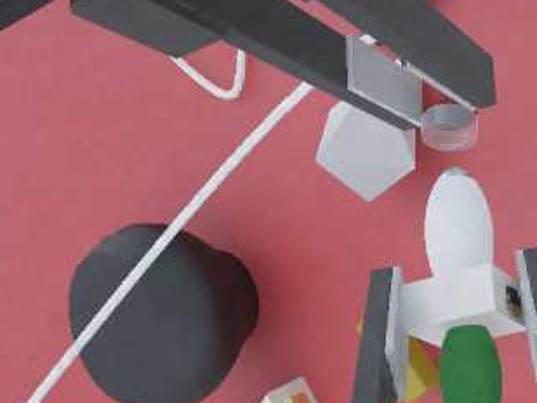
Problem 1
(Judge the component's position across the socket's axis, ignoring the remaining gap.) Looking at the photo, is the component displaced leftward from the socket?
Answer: No

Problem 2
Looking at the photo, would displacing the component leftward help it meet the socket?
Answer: Yes

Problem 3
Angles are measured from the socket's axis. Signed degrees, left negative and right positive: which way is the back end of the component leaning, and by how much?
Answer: +4°

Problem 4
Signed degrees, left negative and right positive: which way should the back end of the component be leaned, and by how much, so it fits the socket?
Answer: -4°

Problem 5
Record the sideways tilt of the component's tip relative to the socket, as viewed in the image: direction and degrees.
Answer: Left, 4°

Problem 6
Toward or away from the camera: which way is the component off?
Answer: Away from the camera

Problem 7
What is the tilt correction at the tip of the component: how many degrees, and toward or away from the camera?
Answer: 4° toward the camera

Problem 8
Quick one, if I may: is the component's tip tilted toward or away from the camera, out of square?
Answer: Away

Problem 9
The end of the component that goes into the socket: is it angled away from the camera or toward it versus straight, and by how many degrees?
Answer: Away from the camera, 4°
